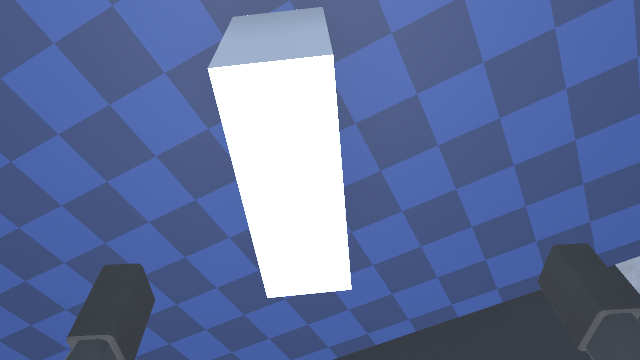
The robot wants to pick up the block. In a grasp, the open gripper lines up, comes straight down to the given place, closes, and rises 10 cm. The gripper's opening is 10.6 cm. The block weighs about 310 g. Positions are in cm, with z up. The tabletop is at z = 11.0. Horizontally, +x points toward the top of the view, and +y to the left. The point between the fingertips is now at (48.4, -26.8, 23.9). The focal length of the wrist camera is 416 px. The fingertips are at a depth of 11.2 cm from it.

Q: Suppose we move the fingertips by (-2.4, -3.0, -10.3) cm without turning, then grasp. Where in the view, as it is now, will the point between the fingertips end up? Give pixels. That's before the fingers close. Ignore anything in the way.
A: (386, 149)

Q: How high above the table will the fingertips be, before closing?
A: 2.6 cm

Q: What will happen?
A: A finger hits the block on the way in.

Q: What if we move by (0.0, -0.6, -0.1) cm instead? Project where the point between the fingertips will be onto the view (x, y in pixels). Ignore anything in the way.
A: (371, 270)

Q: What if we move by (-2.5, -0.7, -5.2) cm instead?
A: (351, 218)

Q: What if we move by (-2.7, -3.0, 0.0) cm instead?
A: (441, 329)

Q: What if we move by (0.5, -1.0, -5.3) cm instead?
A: (362, 152)

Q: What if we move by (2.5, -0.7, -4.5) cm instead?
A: (358, 114)

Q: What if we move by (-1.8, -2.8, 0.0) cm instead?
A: (441, 311)

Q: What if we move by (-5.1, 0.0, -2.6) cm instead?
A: (337, 312)

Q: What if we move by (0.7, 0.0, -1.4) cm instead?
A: (345, 218)
